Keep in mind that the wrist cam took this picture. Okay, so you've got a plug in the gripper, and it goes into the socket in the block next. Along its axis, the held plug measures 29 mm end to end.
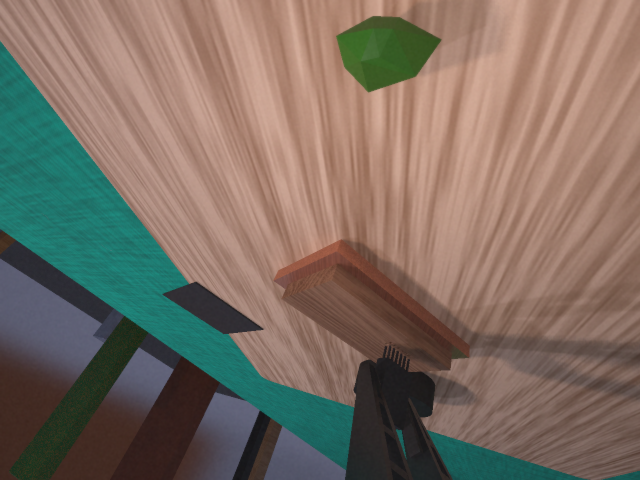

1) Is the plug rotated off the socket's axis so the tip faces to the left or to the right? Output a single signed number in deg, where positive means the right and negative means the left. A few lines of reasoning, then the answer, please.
Tip at [397, 352]
20 mm back along its center line: [389, 398]
If it were straight, that would be at [389, 398]
The difference has a component of 0.1 px to the left
At about 2.53 px/mm, that's 0.1 / 2.53 = 0.0 mm
Its back end leans asin(0.0 / 20) = 0° that way
Final answer: 0

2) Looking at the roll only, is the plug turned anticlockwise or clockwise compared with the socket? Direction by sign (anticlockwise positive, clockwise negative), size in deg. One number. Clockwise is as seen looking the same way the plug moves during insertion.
0

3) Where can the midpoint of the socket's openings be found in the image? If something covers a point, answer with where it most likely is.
[398, 350]

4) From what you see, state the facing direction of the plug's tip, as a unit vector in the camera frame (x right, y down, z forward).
[0.32, -0.75, 0.58]

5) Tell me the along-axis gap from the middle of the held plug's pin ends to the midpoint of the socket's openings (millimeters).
1.3 mm

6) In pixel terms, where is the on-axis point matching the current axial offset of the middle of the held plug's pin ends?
[397, 352]

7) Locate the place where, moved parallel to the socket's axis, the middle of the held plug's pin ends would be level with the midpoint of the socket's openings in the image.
[398, 350]
